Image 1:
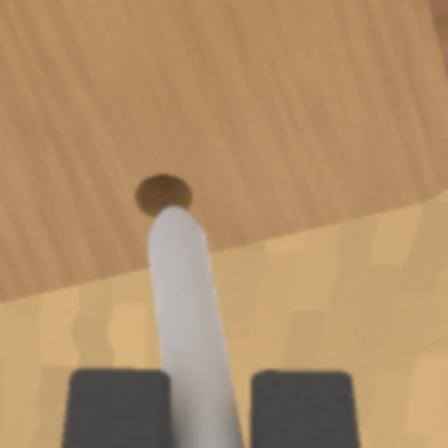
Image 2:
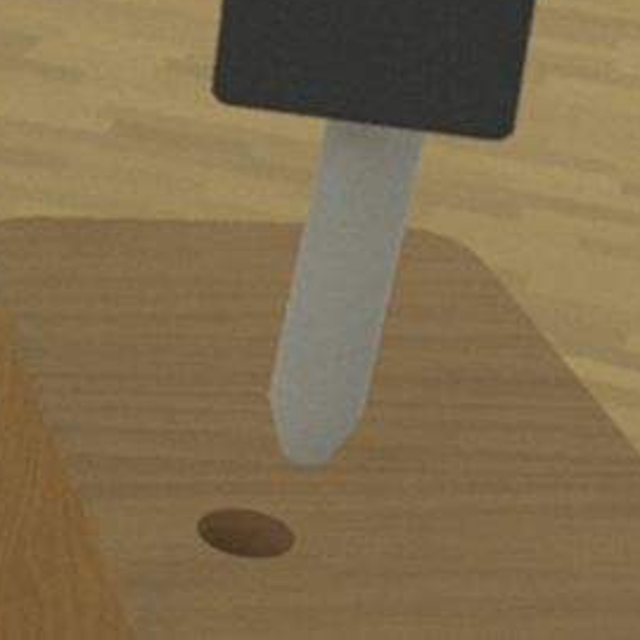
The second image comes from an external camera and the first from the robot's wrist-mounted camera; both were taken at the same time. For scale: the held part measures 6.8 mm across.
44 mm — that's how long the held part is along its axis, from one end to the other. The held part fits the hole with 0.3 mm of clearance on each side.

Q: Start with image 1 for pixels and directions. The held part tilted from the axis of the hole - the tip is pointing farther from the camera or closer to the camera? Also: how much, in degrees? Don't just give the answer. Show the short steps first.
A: Tip at [173, 218]
30 mm back along its center line: [202, 408]
If it were straight, that would be at [171, 418]
The difference has a component of 9.0 px closer to the camera
At about 6.95 px/mm, that's 9.0 / 6.95 = 1.3 mm
Its rear end leans asin(1.3 / 30) = 2° that way, so its tip points farther from the camera
=> farther, 2°
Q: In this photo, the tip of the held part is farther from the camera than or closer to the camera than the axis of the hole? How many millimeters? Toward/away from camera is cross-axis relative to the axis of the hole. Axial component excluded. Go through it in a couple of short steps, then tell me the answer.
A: Image 1: tip at [173, 218], hole at [163, 197]
Image 2: tip at [305, 450], hole at [245, 532]
Let g be the gap along the axis, d the offset away from image 1's camera, and s the offset to the right in image 1
s ≈ 1.2 mm
In image 1 it looks 2.6 mm out along the axis: 0.64 g + 0.77 d = 2.6
In image 2 it looks 6.5 mm out along the axis: 0.88 g - 0.01 d - 0.47 s = 6.5
Solving: g = 8.0 mm, d = -3.3 mm
=> closer, 3.3 mm
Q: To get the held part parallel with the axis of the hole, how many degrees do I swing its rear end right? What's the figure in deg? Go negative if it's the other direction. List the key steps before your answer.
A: Tip at [173, 218]
30 mm back along its center line: [202, 408]
If it were straight, that would be at [171, 418]
The difference has a component of 30.6 px right
At about 10.13 px/mm, that's 30.6 / 10.13 = 3.0 mm
Its rear end leans asin(3.0 / 30) = 6° that way, so its tip points left
=> -6
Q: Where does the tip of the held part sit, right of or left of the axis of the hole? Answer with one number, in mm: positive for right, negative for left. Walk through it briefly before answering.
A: Tip at [173, 218], hole at [163, 197]
Gap along the axis ≈ 8.0 mm
Pushed straight in, it lands at [173, 176]
Its miss has a component of 9.5 px right
Scale that way ≈ 8.0 px/mm
Offset = 9.5 / 8.0 = 1.2 mm
=> 1.2
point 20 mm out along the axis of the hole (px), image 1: [161, 311]
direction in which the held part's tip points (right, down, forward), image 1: [-0.10, -0.49, 0.86]
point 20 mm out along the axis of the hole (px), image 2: [284, 285]
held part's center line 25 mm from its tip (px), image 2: [371, 145]
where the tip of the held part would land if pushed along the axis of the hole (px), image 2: [289, 547]
